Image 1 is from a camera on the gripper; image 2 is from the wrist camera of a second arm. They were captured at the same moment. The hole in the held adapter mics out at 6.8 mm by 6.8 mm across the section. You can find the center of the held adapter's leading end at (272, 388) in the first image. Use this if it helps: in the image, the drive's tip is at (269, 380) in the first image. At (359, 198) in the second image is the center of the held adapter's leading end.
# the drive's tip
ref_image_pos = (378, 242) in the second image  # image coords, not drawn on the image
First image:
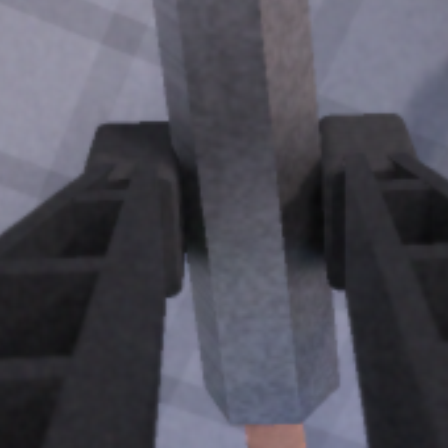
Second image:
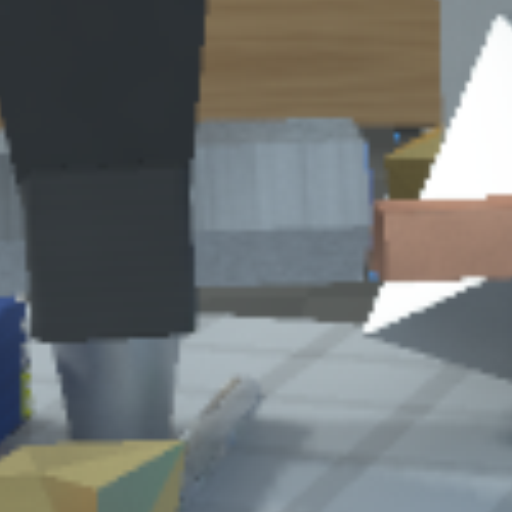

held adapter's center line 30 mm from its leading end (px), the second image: (14, 211)
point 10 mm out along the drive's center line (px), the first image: (260, 301)
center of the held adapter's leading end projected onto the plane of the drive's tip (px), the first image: (273, 400)
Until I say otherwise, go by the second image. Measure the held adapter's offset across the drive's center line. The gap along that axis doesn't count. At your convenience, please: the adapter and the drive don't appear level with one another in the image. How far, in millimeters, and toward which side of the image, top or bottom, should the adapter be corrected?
Toward the bottom, 4 mm
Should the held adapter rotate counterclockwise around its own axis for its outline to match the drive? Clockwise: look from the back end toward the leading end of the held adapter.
no
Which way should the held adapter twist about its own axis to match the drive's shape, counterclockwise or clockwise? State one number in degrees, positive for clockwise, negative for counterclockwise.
22
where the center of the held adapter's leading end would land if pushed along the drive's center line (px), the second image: (376, 197)
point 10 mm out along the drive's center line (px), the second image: (265, 248)
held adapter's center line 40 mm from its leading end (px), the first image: (233, 36)
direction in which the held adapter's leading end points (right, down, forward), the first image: [0.09, 0.92, 0.37]
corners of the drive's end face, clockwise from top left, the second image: (370, 200), (384, 213), (386, 285), (371, 270)
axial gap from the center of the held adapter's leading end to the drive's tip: 2 mm
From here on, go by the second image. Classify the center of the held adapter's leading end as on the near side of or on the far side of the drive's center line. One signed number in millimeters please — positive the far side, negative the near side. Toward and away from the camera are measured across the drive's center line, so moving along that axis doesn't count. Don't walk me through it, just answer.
0
